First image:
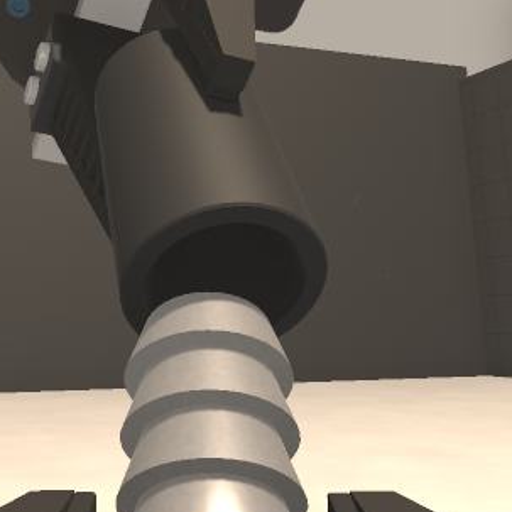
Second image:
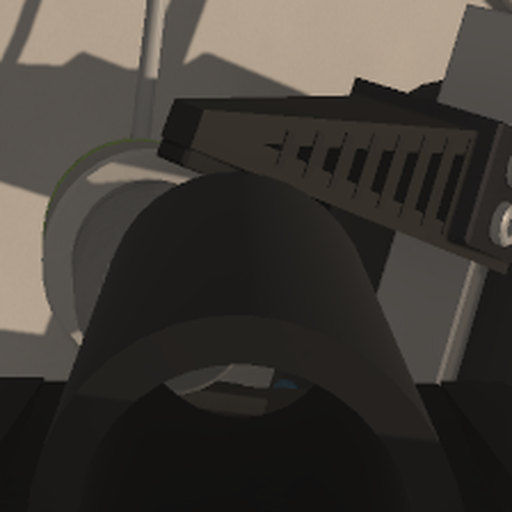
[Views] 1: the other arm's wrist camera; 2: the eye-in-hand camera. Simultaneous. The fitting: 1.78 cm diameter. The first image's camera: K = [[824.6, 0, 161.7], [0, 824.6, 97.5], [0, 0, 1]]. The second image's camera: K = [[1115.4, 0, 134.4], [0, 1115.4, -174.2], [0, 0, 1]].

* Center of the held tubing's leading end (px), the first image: (225, 286)
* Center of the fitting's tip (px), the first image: (207, 332)
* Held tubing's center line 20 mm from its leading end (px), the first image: (194, 175)
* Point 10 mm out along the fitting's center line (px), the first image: (206, 262)
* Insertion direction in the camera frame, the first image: [-0.03, 0.62, -0.79]
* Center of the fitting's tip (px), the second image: (174, 305)
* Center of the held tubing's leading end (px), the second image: (236, 307)
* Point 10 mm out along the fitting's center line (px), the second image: (187, 328)
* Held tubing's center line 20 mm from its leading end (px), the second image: (239, 398)
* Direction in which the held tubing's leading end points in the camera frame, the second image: [0.08, 0.11, 0.99]
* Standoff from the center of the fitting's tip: 2.4 mm
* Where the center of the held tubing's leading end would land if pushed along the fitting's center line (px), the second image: (232, 302)
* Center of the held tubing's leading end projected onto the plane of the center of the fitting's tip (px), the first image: (226, 304)
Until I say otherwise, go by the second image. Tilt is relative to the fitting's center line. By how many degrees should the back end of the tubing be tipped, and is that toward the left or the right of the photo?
8°, toward the right.
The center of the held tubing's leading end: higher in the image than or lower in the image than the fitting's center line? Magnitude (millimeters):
Higher, 0.2 mm
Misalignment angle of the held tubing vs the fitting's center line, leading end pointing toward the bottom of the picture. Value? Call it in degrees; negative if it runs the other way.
-7
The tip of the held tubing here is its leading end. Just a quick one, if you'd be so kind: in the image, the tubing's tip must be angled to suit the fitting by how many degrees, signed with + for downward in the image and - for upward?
+7°
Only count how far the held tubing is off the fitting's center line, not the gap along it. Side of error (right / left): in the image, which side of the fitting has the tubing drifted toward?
Right
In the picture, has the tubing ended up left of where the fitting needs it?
No
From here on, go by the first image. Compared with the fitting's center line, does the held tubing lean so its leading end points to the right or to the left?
Right
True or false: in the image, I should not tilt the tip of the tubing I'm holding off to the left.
False
